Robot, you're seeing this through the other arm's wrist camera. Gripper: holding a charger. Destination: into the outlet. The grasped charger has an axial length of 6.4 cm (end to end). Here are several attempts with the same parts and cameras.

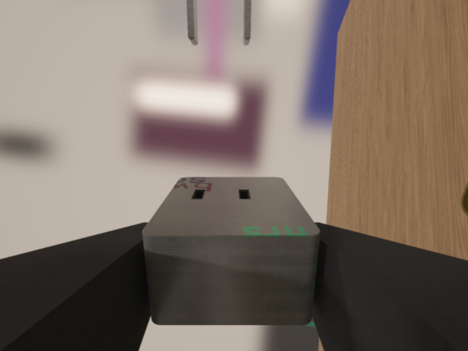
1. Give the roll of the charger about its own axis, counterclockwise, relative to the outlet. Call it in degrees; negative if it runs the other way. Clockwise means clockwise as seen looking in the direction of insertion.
0
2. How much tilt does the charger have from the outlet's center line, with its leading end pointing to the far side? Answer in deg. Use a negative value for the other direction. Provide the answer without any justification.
0
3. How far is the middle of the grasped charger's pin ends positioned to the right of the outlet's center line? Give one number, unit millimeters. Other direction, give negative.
0.0
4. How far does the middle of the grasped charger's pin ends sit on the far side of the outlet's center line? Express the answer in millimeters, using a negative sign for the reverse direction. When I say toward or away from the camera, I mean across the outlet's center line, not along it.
0.0
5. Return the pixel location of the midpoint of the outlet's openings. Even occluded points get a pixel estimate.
(221, 194)
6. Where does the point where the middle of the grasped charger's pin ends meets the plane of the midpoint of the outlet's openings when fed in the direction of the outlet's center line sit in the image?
(221, 194)

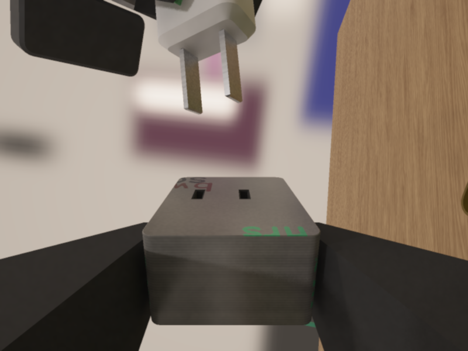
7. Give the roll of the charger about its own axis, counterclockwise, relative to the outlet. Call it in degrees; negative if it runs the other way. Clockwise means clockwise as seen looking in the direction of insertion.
-29
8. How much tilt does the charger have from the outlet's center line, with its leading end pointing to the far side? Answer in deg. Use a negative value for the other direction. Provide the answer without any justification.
-19
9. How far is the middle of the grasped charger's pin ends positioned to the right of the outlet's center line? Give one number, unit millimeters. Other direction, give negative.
-2.0
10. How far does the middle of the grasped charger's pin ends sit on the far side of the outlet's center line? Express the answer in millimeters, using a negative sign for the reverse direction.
+1.6
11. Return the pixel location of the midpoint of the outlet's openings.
(221, 194)
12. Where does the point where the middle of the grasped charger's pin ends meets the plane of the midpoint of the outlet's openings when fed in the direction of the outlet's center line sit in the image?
(214, 192)

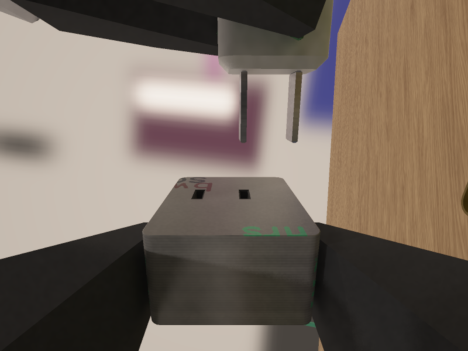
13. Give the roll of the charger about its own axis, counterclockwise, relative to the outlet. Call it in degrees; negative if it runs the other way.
+2
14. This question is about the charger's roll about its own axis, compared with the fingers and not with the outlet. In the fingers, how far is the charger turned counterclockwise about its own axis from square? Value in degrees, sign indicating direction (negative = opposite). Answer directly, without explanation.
-10
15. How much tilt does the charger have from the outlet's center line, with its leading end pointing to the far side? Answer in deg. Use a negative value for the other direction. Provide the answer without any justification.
0
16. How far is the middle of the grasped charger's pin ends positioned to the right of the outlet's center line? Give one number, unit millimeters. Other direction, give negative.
+12.0
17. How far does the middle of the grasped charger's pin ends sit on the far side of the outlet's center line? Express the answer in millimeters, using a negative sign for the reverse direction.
-0.4
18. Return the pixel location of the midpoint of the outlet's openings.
(221, 194)
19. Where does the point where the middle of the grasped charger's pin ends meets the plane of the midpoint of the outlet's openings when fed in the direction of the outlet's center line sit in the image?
(265, 195)
